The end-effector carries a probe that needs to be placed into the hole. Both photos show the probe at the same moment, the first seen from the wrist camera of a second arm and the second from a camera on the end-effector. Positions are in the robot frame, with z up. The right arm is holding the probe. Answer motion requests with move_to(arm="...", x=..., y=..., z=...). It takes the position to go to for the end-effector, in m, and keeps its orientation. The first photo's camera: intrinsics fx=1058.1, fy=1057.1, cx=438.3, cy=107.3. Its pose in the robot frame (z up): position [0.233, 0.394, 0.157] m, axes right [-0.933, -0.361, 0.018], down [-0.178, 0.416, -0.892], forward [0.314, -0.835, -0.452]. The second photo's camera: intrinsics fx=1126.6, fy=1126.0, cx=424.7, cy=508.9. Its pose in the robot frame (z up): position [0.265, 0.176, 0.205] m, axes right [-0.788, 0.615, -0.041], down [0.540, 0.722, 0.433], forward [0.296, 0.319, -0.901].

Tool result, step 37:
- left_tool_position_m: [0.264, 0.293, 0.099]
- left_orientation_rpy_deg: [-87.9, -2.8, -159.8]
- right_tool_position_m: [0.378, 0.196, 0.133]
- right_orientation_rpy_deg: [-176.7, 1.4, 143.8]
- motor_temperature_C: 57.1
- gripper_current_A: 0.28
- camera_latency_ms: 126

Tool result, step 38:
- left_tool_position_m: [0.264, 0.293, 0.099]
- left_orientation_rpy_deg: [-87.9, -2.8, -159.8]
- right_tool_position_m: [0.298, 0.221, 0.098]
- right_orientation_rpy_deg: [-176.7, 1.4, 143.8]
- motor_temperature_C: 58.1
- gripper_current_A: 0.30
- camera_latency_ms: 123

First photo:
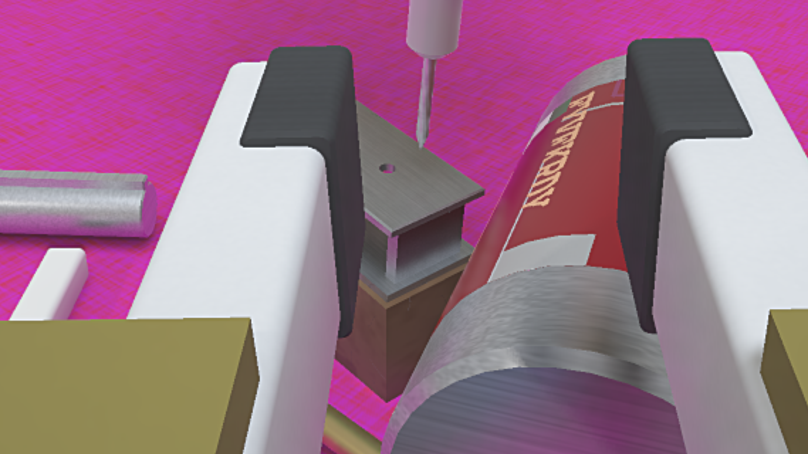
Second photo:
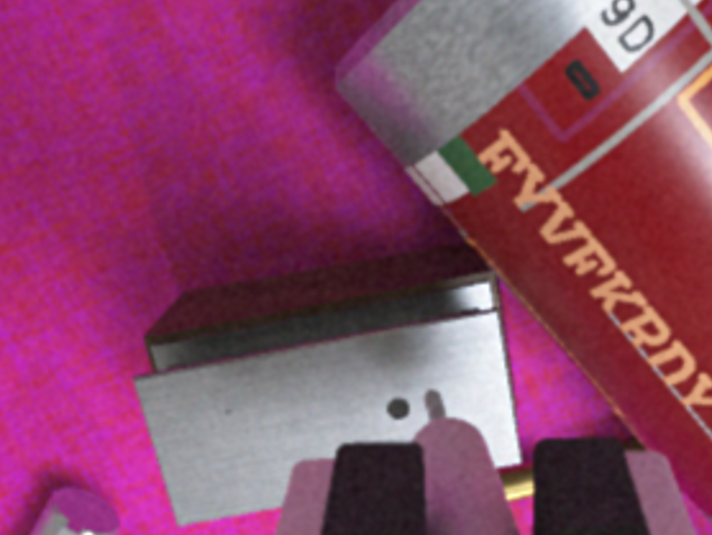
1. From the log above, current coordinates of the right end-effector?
[0.298, 0.221, 0.098]
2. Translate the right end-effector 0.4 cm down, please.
move_to(arm="right", x=0.298, y=0.221, z=0.094)
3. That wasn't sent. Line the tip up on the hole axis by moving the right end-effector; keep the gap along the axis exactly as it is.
move_to(arm="right", x=0.305, y=0.222, z=0.098)
